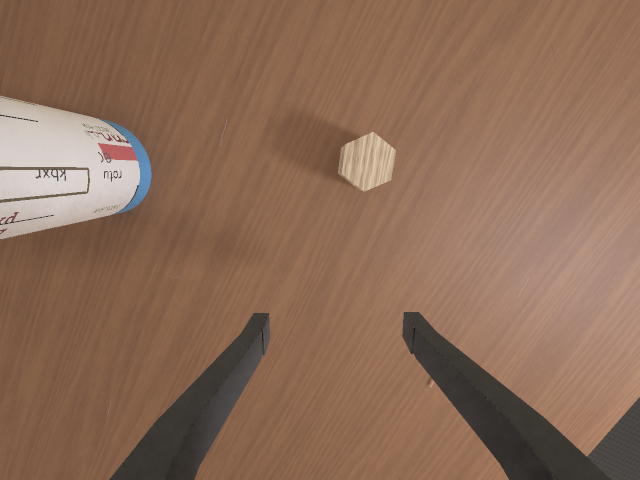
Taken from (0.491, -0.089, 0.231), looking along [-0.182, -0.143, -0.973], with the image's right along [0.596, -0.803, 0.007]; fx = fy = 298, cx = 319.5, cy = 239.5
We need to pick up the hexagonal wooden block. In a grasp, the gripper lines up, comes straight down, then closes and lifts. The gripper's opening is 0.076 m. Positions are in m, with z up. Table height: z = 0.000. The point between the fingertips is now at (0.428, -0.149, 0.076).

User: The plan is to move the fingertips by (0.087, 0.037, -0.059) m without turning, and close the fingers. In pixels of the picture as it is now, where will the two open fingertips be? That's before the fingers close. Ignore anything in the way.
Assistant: (309, 161) and (418, 161)

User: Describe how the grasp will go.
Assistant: It's held firmly, and lifts cleanly.

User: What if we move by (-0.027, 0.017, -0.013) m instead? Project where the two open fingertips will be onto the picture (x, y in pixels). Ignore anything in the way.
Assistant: (226, 331) and (348, 330)

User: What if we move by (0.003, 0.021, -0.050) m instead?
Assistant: (258, 271) and (363, 270)
